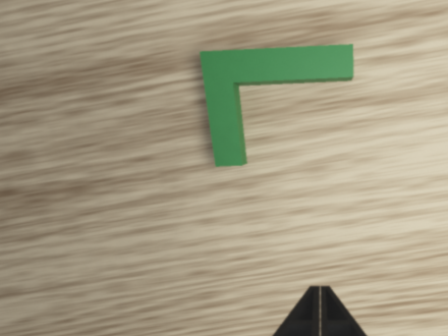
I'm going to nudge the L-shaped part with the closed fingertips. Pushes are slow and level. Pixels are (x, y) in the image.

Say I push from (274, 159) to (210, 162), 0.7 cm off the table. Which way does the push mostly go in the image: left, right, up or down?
left

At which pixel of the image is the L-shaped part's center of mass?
(260, 88)

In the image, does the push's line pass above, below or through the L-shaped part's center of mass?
Below it

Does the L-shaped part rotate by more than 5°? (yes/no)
yes
